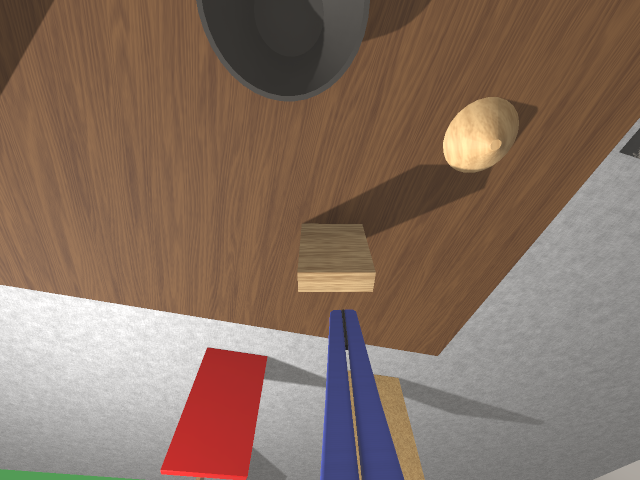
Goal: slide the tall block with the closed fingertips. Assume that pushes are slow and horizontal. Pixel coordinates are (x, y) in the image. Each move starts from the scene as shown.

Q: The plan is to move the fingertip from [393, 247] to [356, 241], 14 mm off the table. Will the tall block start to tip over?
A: No.

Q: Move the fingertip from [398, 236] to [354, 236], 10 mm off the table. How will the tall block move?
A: It slides along with almost no turn.
